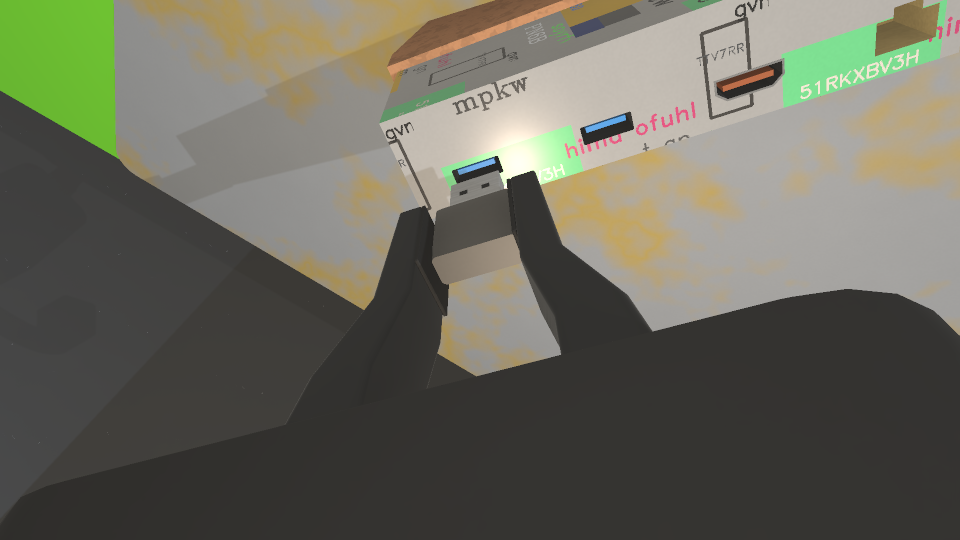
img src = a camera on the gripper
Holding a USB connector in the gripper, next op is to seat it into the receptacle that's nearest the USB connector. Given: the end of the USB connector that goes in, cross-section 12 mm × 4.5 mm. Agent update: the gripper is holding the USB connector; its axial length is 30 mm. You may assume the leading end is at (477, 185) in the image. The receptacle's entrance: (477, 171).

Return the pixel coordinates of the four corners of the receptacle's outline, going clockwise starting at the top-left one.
(451, 170), (497, 155), (503, 171), (458, 186)

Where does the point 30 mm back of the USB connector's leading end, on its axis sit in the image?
(478, 258)

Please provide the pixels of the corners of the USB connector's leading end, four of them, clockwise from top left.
(450, 185), (498, 169), (504, 185), (457, 200)

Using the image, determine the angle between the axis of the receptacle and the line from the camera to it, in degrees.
27 deg

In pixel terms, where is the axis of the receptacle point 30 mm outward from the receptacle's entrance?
(478, 237)

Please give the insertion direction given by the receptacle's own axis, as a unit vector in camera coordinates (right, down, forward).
[-0.01, -0.59, 0.81]

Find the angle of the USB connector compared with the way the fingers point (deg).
0 deg

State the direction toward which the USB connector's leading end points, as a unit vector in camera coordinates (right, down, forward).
[-0.01, -0.59, 0.81]

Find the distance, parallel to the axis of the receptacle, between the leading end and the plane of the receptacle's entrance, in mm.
7 mm

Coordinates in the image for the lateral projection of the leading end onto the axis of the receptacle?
(477, 185)

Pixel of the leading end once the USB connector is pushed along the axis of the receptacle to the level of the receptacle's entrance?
(477, 171)

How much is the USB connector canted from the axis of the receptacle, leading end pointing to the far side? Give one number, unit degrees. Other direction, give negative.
0

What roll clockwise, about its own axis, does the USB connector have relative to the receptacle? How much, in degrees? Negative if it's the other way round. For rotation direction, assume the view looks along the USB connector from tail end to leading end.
0

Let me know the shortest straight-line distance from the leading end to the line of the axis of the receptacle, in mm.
0 mm
